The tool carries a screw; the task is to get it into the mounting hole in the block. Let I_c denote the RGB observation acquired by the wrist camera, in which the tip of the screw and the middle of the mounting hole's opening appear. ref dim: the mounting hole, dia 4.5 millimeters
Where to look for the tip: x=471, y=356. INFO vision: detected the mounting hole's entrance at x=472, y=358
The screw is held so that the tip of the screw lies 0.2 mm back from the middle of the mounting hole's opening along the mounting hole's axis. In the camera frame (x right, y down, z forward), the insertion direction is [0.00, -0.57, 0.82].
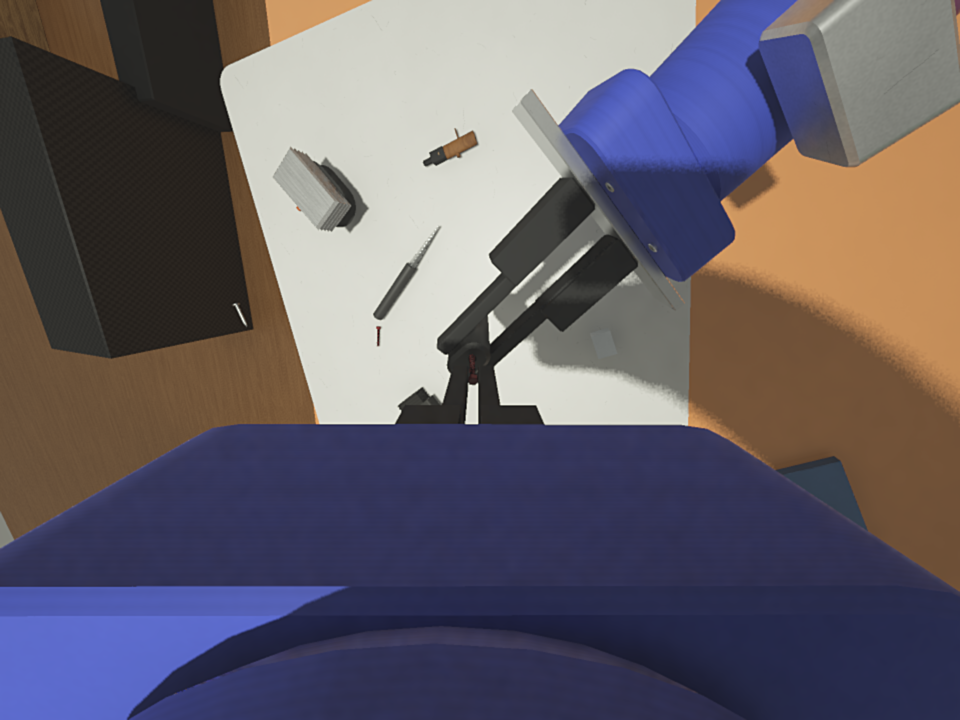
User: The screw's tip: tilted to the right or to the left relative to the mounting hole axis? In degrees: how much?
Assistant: left, 3°
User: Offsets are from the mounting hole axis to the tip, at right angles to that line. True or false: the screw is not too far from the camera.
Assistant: True
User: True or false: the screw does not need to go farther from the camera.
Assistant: False
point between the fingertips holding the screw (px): x=473, y=376
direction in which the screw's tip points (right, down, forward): [-0.06, -0.57, 0.82]
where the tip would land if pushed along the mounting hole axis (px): x=471, y=356
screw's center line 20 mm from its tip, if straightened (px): x=470, y=379
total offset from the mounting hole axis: 1.7 mm
